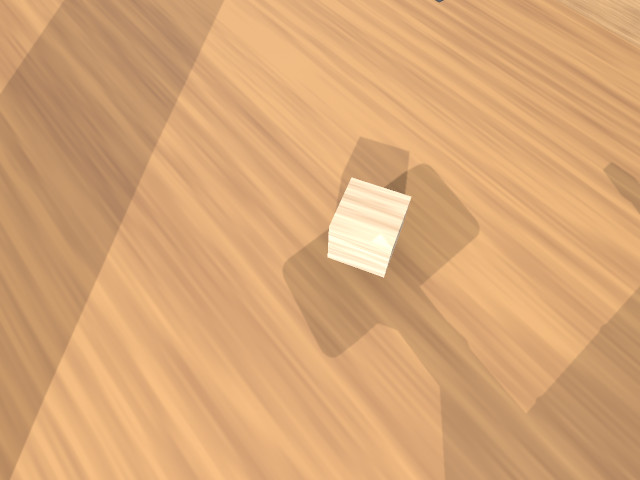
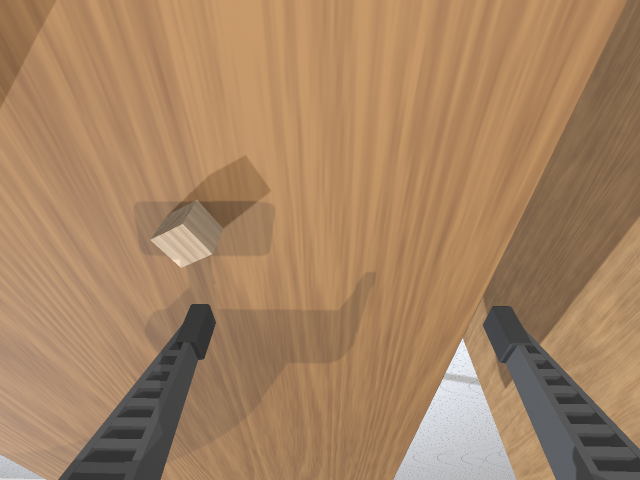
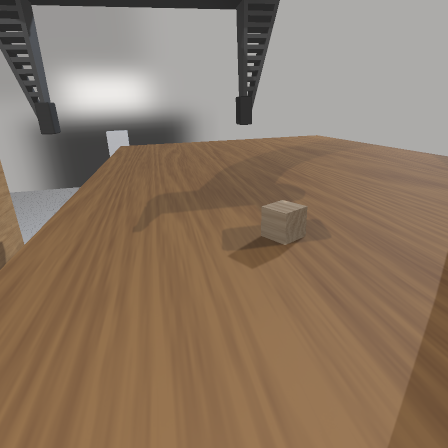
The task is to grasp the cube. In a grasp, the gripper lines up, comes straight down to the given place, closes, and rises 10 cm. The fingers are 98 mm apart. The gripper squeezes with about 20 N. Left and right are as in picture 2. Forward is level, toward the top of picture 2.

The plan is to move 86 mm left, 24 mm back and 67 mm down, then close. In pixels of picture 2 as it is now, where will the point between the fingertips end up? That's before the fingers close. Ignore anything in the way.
[190, 242]

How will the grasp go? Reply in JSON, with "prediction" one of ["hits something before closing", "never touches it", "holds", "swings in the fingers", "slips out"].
{"prediction": "holds"}
